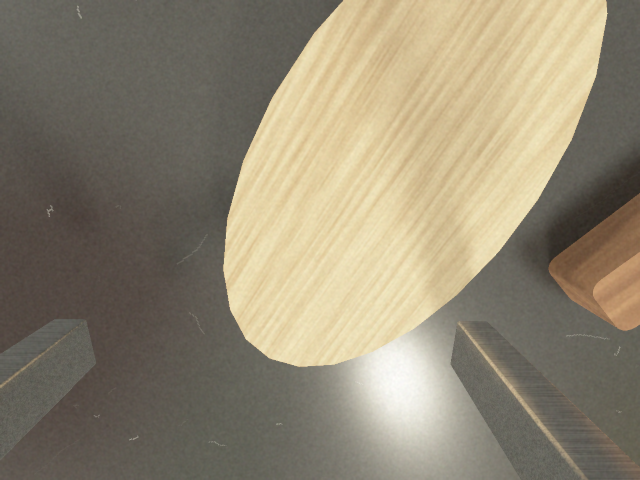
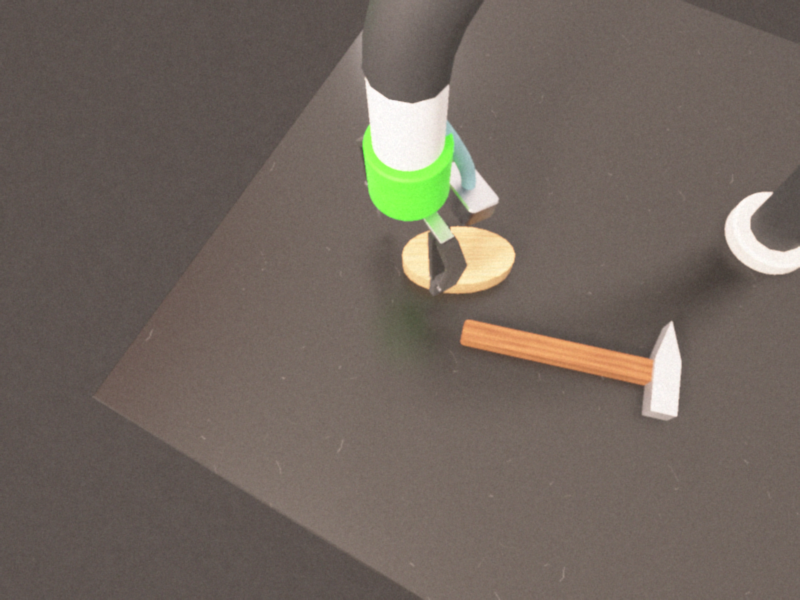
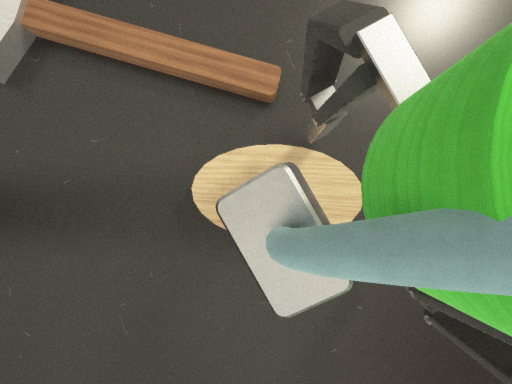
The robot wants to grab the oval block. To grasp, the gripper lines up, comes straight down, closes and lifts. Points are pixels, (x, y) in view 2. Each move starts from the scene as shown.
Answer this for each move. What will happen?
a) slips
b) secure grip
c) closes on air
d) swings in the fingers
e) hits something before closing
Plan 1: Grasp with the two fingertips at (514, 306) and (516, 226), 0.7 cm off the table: a
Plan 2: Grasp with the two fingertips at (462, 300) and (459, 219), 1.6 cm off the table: b
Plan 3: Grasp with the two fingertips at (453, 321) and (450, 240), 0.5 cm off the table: e
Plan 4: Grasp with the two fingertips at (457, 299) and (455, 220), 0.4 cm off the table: b
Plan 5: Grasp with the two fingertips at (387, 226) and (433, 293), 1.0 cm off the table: a
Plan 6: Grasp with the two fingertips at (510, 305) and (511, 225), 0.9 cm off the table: a
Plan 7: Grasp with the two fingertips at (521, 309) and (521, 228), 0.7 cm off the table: c
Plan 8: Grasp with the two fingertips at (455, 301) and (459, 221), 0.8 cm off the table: b
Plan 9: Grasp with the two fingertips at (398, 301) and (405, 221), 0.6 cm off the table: a
